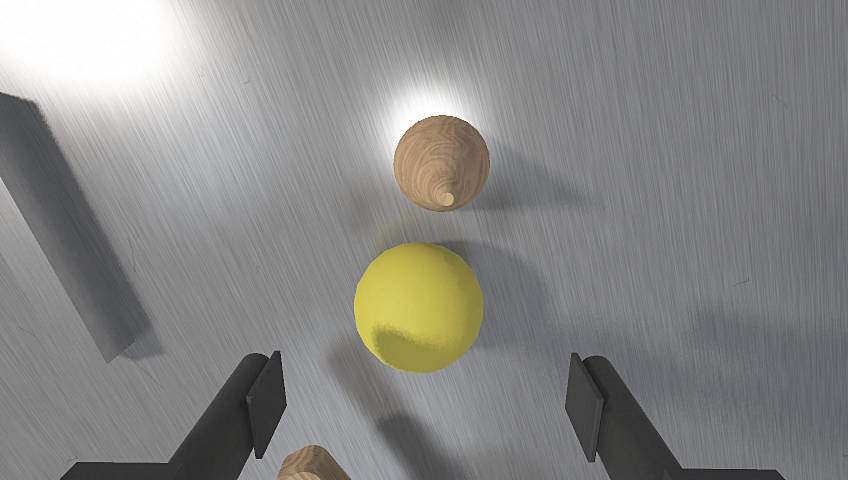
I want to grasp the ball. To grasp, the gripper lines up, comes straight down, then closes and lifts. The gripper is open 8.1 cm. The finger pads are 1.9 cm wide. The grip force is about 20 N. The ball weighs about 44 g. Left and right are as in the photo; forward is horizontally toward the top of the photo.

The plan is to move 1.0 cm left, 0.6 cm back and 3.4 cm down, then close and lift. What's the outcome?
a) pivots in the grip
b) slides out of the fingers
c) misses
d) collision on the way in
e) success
b

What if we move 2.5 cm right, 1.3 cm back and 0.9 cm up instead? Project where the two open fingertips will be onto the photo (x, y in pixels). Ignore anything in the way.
[367, 437] and [661, 440]

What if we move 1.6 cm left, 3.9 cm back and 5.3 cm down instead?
[294, 378] and [482, 379]

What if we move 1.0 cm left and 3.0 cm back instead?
[262, 461] and [525, 464]

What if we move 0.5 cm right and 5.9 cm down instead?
[341, 290] and [536, 291]
